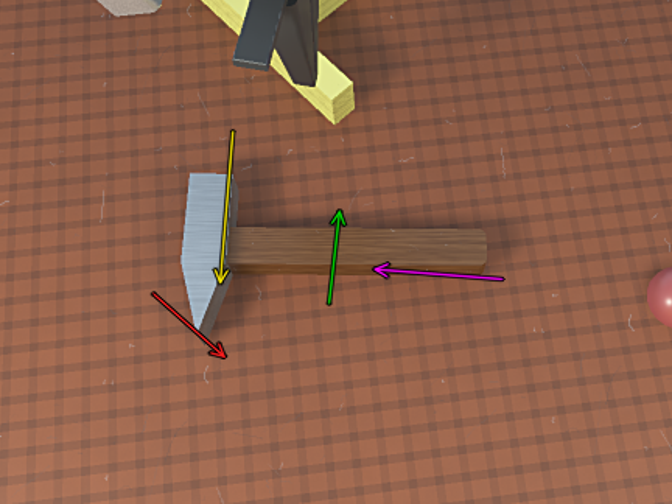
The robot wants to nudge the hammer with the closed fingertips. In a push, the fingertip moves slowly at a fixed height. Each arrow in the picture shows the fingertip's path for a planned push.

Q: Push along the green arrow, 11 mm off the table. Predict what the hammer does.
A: It slides, and turns counterclockwise by about 30° (seen from above).

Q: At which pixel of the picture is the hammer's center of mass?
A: [223, 244]

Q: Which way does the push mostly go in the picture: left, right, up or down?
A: up

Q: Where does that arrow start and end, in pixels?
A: From [329, 303] to [339, 211]
